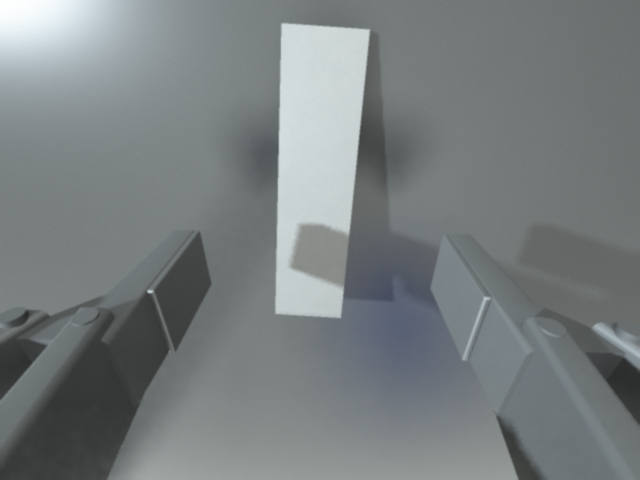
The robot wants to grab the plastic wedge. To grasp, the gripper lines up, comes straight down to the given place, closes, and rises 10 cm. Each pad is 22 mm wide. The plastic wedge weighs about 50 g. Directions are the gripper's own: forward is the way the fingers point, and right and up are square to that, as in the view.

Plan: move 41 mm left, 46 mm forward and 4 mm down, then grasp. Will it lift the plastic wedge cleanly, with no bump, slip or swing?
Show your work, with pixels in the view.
Open fingertips: (157, 210) and (319, 213)
Their height above the table: 4 mm
Way in: a finger hits the plastic wedge at (319, 250).
Answer: No

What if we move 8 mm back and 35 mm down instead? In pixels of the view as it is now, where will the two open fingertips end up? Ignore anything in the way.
(216, 348) and (424, 353)

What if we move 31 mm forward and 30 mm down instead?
(240, 275) and (404, 278)

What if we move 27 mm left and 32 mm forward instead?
(171, 216) and (351, 219)

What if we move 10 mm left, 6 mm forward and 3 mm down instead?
(186, 255) and (402, 258)

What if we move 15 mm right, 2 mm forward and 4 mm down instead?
(253, 264) and (475, 268)

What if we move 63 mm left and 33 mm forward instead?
(90, 214) and (267, 217)

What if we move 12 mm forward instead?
(217, 241) and (426, 244)
